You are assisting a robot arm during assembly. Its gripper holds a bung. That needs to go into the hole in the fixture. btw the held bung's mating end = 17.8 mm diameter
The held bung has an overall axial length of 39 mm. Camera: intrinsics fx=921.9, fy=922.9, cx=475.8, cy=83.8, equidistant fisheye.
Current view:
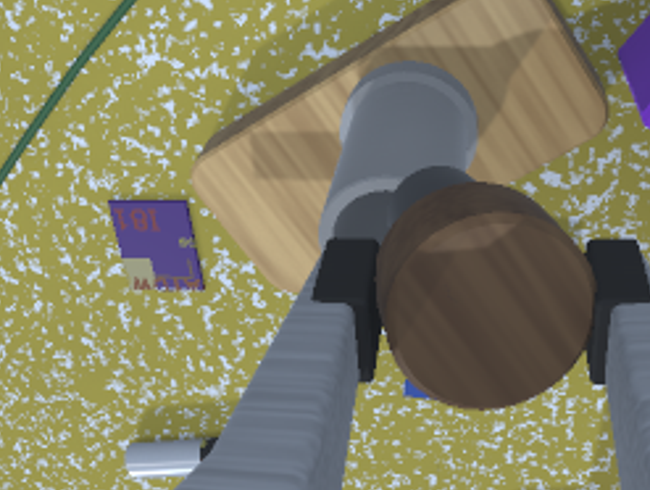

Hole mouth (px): (390, 241)
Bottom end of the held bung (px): (437, 214)
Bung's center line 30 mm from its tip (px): (478, 288)
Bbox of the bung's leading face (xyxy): [387, 165, 487, 261]
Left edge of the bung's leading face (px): (387, 210)
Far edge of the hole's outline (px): (384, 288)
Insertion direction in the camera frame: [0.01, -0.38, 0.93]
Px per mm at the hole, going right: 6.2
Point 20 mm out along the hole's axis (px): (377, 315)
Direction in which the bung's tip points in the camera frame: [-0.21, -0.17, 0.96]
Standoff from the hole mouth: 3.7 mm
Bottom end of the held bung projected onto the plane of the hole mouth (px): (438, 202)
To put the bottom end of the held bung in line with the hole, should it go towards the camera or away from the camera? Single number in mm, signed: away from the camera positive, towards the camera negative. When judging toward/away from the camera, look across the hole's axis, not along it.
8.3
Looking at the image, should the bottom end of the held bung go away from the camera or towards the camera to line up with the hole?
Away
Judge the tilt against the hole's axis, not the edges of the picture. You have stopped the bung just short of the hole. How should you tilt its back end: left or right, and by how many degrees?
Left, 10°
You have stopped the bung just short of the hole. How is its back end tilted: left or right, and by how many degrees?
Right, 10°
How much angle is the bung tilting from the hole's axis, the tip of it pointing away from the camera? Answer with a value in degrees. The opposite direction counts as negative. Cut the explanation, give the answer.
14
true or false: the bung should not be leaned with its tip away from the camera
true
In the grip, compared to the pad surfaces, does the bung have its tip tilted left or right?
Left
